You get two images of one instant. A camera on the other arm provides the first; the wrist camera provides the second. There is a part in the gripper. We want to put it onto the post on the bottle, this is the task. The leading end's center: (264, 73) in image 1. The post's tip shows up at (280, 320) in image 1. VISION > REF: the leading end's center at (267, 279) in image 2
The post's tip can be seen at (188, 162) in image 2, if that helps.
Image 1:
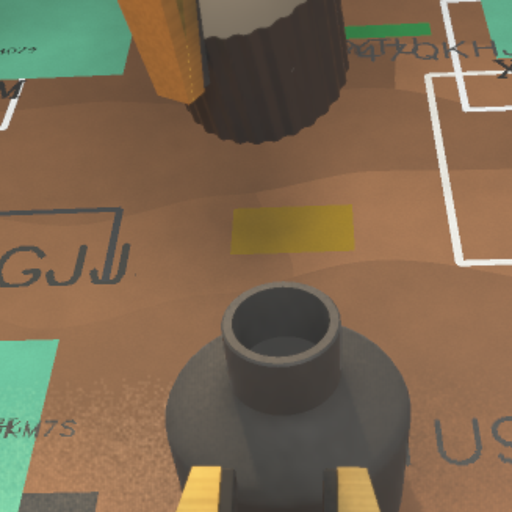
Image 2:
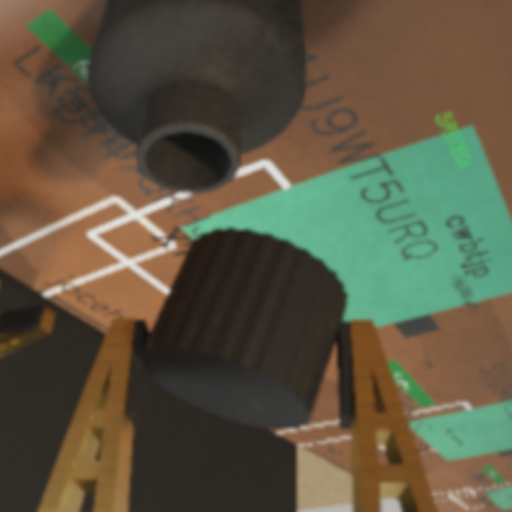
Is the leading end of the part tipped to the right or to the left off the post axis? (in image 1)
right
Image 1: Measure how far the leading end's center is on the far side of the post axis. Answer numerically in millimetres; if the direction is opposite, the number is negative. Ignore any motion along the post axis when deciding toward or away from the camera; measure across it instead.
21
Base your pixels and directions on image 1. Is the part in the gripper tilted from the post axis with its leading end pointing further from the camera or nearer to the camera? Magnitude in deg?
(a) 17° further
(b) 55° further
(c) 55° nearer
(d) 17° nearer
a
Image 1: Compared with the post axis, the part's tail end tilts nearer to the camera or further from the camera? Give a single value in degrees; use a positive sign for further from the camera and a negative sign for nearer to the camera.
-17
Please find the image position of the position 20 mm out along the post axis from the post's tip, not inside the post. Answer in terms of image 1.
(274, 238)
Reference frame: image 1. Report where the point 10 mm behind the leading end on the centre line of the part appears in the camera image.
(251, 26)
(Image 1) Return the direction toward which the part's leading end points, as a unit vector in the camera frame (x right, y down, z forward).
[0.17, 0.31, 0.93]
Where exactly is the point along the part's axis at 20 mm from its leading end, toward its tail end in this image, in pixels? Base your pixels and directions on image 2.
(227, 380)
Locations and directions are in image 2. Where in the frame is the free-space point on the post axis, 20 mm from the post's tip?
(181, 233)
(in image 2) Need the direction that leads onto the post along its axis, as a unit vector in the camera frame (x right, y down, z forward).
[0.02, -0.88, 0.47]
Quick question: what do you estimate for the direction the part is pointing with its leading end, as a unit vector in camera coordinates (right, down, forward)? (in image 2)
[0.33, -0.85, 0.41]
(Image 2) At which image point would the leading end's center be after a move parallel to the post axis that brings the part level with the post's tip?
(267, 125)
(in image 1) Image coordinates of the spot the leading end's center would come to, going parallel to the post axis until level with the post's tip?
(277, 250)
